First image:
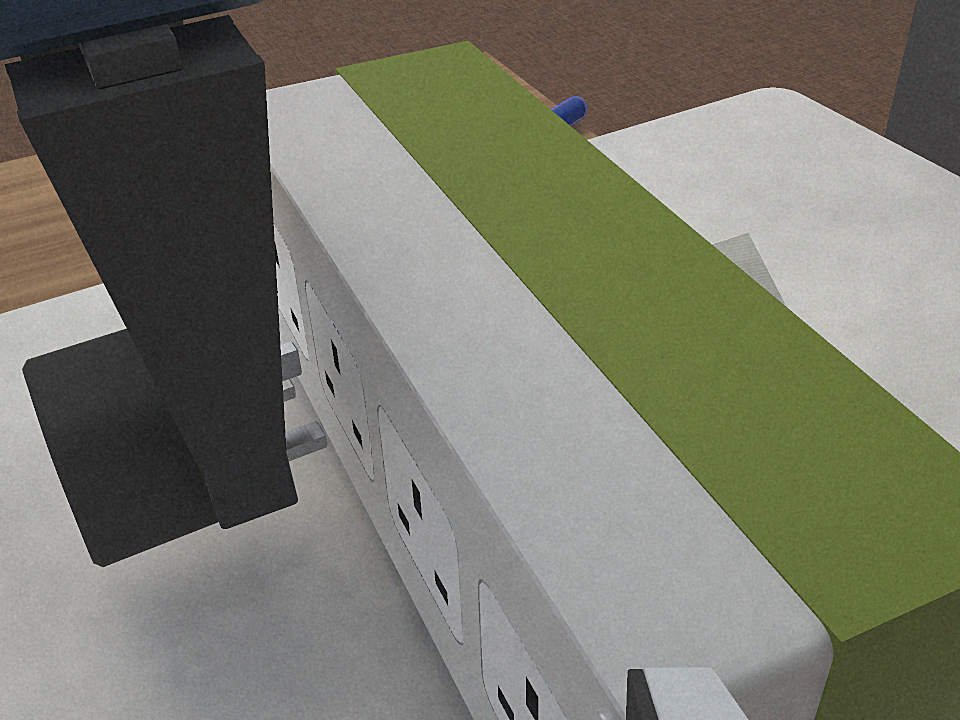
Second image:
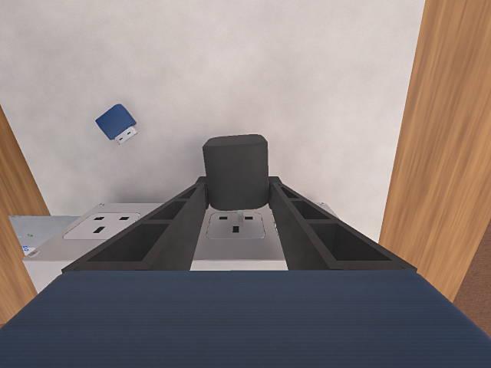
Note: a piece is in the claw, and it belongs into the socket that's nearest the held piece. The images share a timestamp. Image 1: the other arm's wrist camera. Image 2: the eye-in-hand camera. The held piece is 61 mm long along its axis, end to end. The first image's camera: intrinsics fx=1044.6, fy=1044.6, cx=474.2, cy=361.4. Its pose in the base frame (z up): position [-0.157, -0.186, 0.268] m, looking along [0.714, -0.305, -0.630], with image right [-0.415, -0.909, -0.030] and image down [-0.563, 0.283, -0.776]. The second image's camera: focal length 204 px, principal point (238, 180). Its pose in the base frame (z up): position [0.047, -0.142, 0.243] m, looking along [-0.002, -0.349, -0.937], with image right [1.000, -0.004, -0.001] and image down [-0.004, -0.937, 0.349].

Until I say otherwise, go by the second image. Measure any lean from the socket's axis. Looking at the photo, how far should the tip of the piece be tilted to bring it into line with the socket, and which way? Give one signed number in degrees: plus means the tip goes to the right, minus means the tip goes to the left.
-4°
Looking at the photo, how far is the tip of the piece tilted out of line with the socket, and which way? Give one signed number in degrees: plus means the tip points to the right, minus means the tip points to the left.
4°
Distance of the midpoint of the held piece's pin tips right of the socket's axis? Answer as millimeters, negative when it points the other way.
4
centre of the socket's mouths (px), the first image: (339, 380)
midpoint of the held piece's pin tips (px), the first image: (301, 380)
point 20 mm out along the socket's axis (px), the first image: (262, 403)
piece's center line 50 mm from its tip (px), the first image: (104, 449)
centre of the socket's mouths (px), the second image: (235, 224)
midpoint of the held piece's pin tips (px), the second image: (240, 215)
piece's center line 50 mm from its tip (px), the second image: (236, 154)
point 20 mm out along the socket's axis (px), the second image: (235, 202)
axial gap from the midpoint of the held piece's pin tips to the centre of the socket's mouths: 9 mm
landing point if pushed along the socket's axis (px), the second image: (240, 224)
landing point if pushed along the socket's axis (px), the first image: (333, 370)
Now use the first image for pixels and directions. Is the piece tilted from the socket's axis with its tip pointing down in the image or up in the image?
up
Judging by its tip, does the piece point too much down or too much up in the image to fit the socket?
up
